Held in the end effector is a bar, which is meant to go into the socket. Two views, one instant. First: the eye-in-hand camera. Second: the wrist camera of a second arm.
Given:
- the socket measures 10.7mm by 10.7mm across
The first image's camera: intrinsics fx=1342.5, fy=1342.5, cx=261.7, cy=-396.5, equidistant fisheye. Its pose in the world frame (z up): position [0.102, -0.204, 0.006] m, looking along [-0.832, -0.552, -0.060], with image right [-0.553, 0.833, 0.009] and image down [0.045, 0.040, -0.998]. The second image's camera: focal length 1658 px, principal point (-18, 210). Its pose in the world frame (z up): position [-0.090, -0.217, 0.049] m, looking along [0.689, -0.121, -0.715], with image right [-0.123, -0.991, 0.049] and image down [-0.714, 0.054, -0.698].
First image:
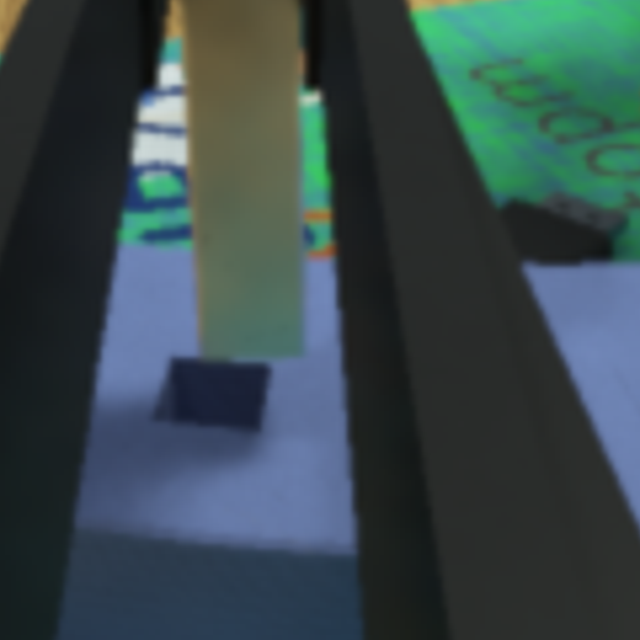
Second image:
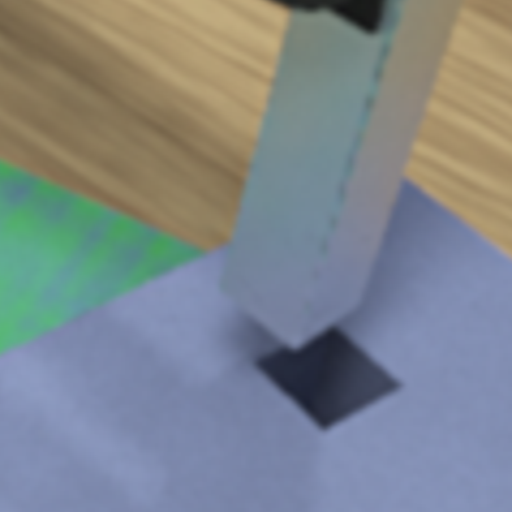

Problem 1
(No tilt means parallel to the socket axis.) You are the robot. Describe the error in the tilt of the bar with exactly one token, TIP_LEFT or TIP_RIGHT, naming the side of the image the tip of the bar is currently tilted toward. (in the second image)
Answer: TIP_LEFT

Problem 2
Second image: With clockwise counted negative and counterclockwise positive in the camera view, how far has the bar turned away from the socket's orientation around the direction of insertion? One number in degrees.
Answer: +7°

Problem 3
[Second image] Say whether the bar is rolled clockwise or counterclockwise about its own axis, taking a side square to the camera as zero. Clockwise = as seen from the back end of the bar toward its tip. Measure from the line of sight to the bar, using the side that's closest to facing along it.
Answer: Clockwise

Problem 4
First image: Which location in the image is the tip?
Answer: (253, 329)

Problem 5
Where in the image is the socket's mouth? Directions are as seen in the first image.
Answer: (213, 392)

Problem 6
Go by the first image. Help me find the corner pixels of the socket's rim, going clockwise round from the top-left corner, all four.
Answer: (170, 355), (273, 364), (260, 430), (151, 420)

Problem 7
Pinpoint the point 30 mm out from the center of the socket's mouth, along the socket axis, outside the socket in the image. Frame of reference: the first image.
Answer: (208, 148)

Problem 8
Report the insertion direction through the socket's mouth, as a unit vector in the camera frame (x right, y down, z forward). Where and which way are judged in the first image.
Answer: [0.00, 0.99, 0.13]

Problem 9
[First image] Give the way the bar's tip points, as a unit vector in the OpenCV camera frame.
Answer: [0.03, 1.00, 0.06]

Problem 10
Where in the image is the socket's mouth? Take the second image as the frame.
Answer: (327, 374)

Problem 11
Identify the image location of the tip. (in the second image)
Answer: (289, 294)

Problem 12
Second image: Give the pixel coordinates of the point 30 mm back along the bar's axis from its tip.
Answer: (362, 49)

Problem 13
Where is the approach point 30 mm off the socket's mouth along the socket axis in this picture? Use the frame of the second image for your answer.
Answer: (378, 146)

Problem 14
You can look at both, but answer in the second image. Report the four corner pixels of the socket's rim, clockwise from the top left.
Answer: (251, 363), (330, 321), (404, 386), (324, 431)

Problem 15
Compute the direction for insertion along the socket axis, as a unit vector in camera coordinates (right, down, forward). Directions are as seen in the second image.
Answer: [-0.01, 0.74, 0.67]

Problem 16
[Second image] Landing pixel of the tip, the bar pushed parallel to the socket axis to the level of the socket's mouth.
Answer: (274, 374)

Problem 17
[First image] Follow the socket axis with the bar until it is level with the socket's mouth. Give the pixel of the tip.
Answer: (253, 414)

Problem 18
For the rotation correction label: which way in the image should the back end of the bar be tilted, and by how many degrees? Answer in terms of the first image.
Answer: Right, 2°

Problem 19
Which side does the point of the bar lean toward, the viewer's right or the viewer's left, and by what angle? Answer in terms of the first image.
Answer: The viewer's right, 2°
